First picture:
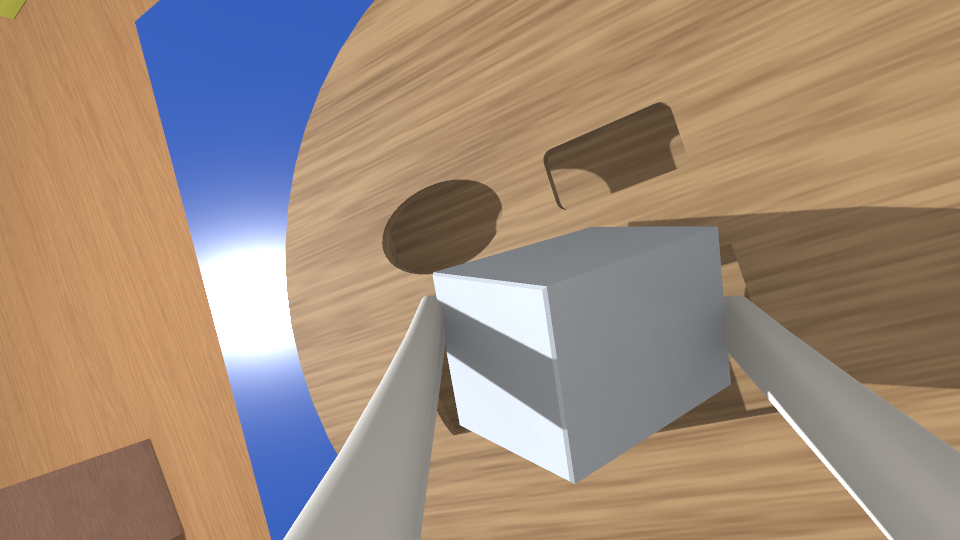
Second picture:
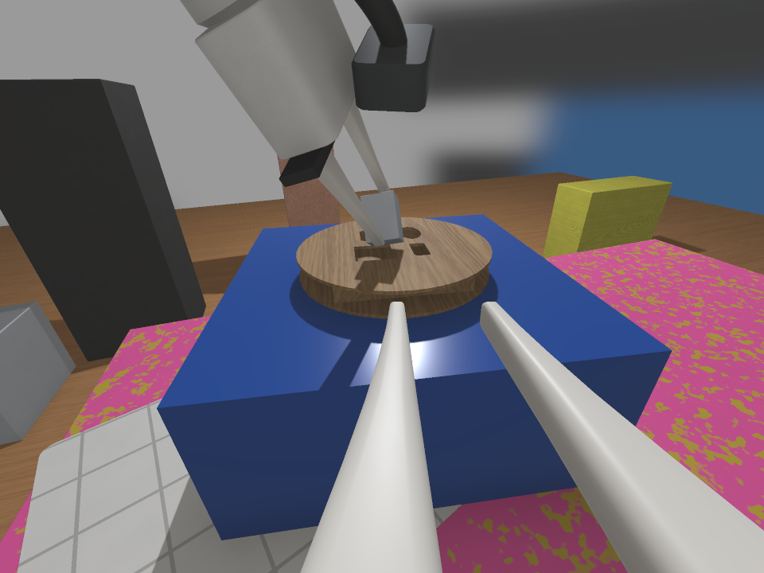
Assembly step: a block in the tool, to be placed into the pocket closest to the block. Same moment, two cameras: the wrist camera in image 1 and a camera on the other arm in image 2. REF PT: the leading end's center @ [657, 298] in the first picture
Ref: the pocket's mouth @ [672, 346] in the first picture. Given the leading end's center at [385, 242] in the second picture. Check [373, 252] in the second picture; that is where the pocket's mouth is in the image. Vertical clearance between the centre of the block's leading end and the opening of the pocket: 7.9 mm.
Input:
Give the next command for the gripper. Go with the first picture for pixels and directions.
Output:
Tilt the block's tail end 27 degrees right and 11 degrees up in the image, pivoting on its leading end. Turn it 16 degrees counterclockwise, as seen from its tail end. Move the block 1.7 mm right and 9.6 mm down in the image. Then slide it straight in.
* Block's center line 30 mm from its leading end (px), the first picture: [525, 355]
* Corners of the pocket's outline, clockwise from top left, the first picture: [573, 291], [731, 243], [788, 410], [620, 438]
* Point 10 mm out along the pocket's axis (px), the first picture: [664, 357]
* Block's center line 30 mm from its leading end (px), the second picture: [380, 204]
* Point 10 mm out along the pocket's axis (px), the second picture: [373, 240]
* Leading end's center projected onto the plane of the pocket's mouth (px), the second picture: [386, 252]
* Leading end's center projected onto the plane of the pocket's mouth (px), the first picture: [664, 293]
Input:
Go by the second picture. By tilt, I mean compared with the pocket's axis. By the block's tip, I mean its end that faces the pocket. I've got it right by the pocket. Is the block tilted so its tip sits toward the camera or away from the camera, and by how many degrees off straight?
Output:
Tip toward the camera, 29°
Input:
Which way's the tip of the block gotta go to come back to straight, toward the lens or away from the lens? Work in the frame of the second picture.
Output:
Away
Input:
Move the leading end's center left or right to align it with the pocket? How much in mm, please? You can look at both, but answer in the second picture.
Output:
Left, 9.7 mm
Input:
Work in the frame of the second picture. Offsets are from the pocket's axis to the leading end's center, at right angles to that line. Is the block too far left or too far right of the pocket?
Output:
right
